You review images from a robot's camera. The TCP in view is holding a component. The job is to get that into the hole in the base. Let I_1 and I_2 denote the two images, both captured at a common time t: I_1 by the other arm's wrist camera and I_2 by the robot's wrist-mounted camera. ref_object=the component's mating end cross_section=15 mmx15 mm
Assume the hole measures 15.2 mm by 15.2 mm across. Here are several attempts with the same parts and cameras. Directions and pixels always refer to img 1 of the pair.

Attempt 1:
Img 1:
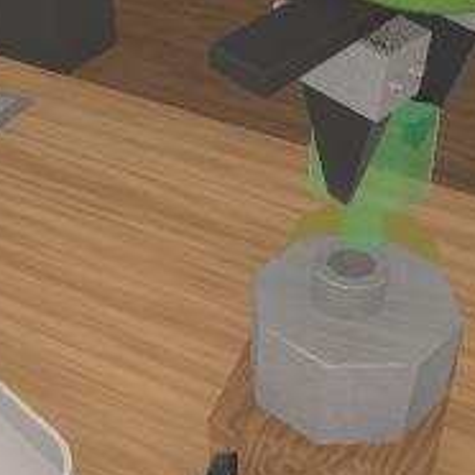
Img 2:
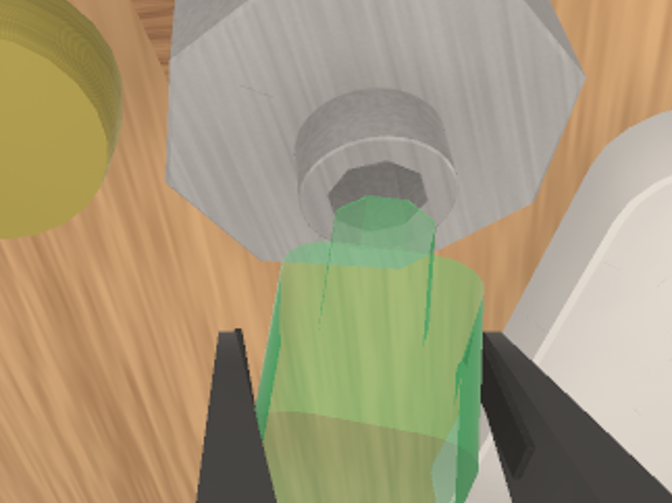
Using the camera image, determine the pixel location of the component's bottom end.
(363, 241)
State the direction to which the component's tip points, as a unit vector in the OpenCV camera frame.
[-0.03, 0.86, 0.50]

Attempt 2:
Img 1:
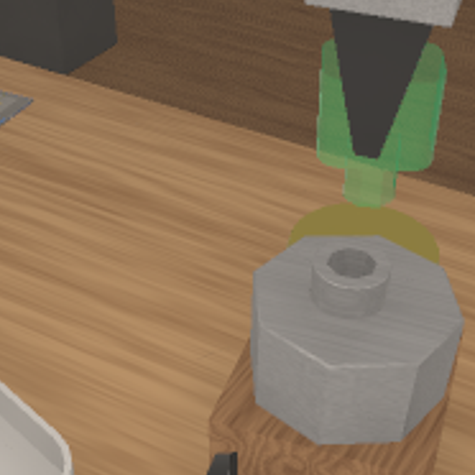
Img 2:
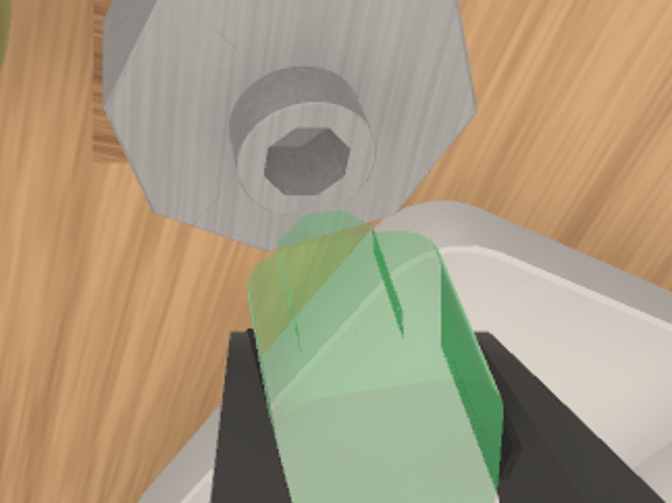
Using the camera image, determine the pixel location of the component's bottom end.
(368, 194)
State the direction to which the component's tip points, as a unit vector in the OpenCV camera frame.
[-0.01, 0.73, 0.68]

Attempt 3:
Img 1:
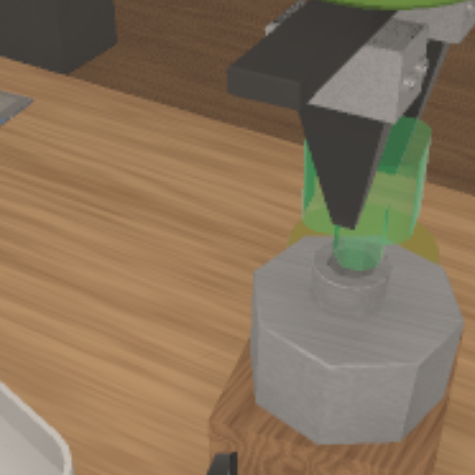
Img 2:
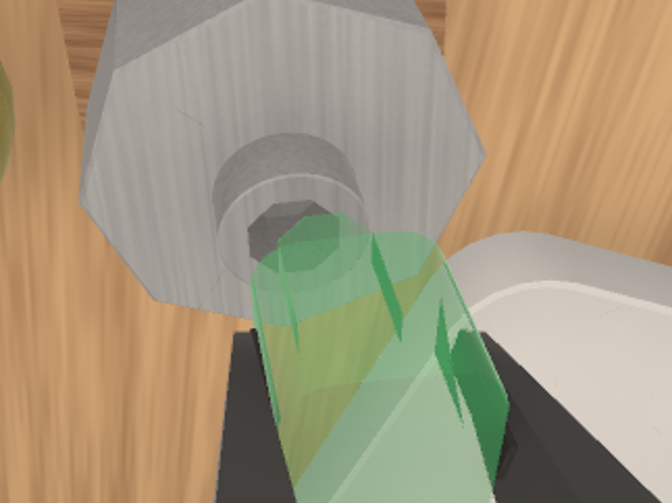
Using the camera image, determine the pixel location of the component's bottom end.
(358, 255)
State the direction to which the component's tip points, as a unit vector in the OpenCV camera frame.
[0.01, 0.72, 0.70]
